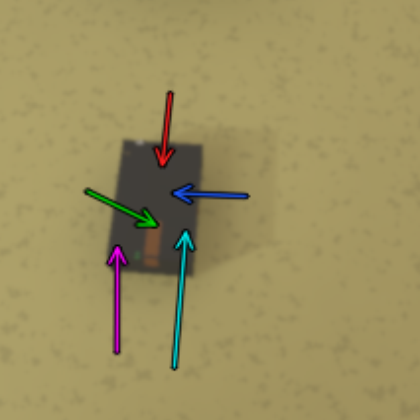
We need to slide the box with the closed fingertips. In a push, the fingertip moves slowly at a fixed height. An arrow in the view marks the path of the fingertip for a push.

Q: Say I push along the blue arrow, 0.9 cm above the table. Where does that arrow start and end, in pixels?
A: From [246, 196] to [174, 193]

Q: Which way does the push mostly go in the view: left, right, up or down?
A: left

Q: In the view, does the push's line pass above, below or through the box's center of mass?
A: Above it

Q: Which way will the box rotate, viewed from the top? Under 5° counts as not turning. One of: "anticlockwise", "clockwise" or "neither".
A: anticlockwise
